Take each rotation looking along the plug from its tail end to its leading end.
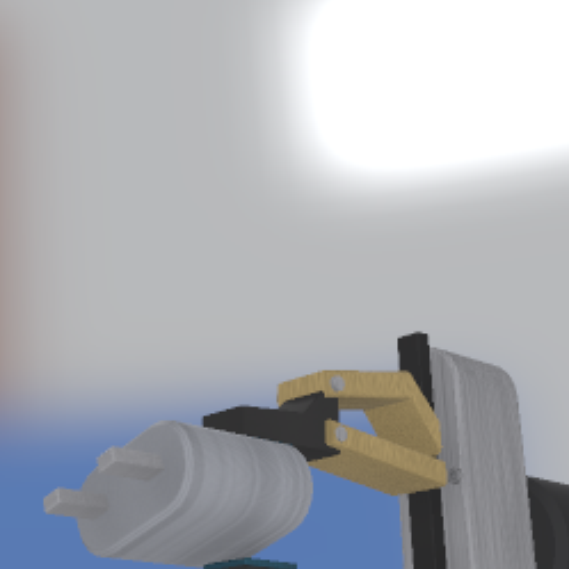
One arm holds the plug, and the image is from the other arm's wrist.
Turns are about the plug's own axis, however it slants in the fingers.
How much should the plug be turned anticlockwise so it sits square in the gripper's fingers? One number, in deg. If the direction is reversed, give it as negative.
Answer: 18
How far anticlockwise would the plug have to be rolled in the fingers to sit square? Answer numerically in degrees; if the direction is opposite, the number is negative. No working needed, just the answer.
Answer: 18
